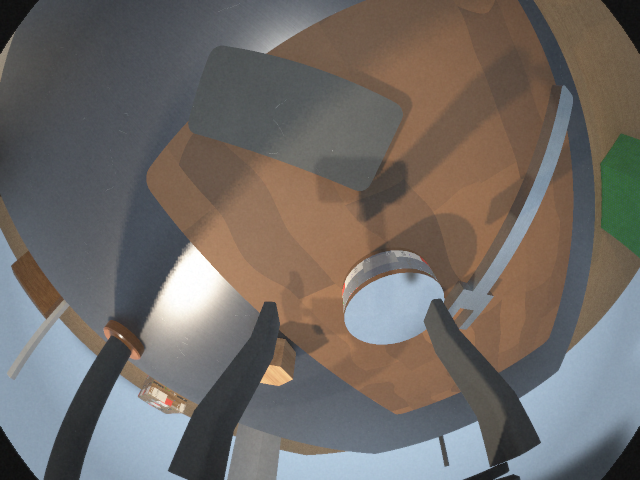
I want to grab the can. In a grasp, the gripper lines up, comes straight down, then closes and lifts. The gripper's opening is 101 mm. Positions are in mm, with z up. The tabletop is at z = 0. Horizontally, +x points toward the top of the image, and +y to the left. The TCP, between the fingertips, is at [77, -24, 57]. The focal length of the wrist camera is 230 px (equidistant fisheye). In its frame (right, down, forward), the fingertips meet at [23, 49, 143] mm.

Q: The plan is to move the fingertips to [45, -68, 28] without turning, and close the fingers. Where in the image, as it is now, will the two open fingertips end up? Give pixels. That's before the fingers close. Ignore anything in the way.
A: [340, 315] and [449, 309]

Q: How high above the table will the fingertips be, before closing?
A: 28 mm

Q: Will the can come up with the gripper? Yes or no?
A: Yes
